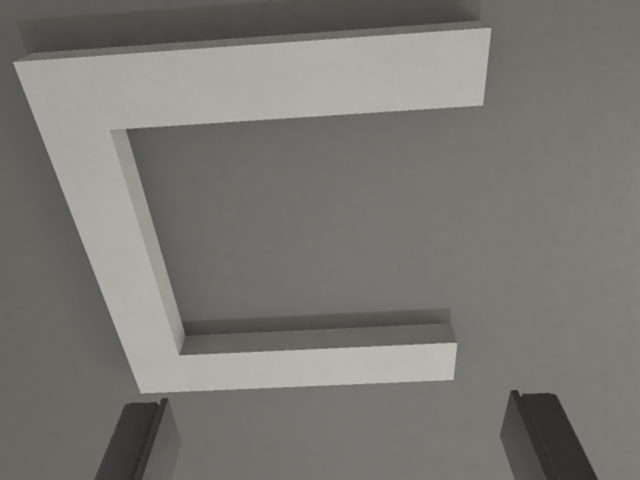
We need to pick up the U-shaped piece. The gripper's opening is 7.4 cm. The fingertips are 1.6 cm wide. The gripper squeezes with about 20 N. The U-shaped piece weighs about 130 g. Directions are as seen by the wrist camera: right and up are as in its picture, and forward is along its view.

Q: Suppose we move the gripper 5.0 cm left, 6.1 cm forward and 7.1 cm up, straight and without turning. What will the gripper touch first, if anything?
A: Nothing

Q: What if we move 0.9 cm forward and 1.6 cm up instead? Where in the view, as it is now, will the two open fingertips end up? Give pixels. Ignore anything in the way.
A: [185, 341] and [491, 333]

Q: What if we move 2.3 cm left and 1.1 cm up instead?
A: [75, 370] and [402, 361]
